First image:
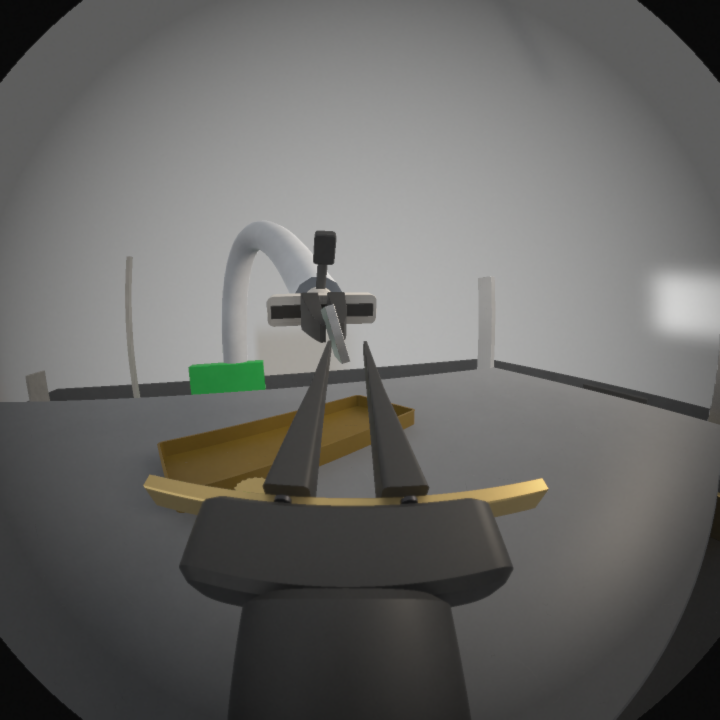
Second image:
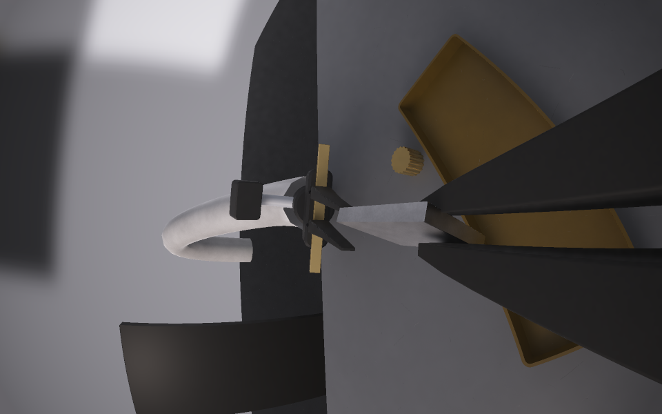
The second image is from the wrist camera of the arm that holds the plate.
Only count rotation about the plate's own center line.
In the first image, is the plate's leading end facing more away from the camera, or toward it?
Toward
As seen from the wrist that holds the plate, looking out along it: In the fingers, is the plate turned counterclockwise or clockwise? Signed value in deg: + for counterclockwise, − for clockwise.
-15.0
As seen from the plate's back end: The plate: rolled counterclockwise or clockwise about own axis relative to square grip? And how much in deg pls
15.0 degrees clockwise
